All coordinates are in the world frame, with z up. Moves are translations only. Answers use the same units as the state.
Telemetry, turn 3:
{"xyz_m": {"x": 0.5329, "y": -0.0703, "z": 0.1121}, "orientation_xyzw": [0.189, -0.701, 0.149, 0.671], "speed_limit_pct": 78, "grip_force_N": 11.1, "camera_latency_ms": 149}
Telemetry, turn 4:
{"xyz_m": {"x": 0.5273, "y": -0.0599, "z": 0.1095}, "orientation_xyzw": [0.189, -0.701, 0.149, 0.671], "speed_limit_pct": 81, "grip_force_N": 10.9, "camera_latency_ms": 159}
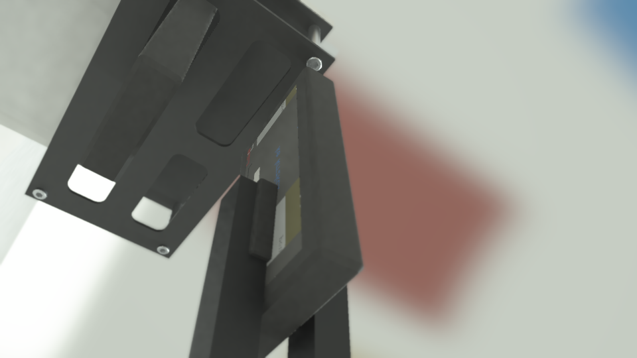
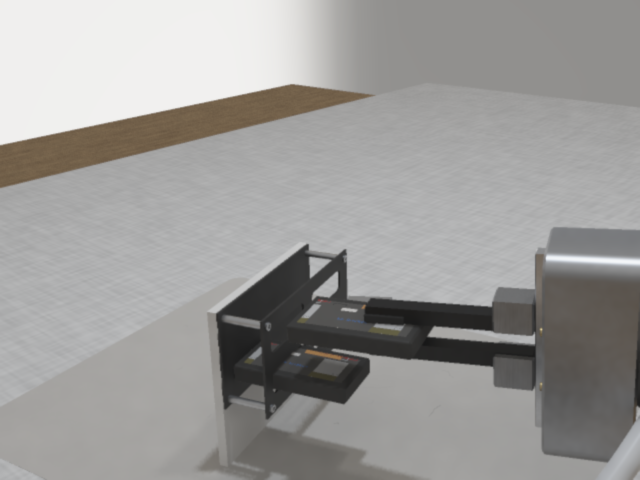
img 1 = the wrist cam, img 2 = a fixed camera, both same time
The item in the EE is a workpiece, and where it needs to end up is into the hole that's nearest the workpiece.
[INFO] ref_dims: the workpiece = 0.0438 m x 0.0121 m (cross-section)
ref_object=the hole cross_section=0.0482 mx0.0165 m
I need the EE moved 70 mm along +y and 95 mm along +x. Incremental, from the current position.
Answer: {"x": 0.0950, "y": 0.0700, "z": 0.0000}
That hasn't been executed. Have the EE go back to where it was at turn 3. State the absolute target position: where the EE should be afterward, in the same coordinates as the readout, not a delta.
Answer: {"x": 0.5329, "y": -0.0703, "z": 0.1121}
